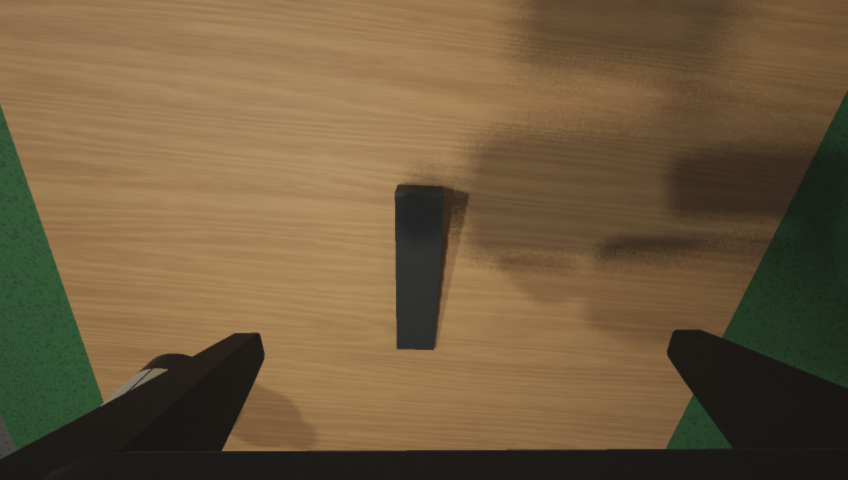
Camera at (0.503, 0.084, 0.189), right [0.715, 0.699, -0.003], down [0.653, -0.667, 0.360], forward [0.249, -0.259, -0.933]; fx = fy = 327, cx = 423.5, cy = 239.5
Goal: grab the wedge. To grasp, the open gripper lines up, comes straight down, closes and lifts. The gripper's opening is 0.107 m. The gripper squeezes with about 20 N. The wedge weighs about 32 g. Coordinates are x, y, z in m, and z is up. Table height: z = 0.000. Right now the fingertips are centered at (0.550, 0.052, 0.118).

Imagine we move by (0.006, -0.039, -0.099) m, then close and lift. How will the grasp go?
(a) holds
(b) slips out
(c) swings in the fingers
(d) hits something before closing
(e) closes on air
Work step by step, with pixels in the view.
Open fingertips: (311, 277) and (496, 276)
Their height above the table: 0.020 m
Way in: clear.
Between the pads: nothing. They close 0.006 m short of it.
Answer: e
